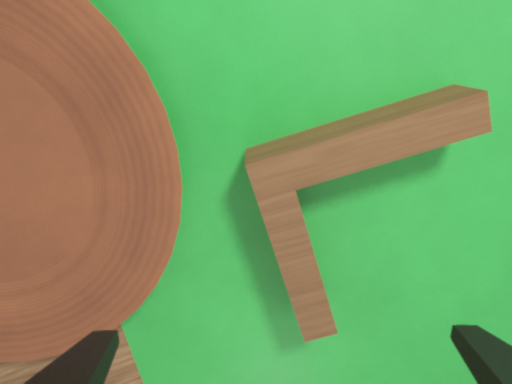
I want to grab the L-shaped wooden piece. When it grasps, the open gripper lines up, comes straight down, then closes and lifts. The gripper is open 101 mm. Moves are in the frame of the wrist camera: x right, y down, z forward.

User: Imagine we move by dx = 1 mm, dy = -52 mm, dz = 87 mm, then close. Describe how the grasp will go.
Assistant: It's held firmly, and lifts cleanly.
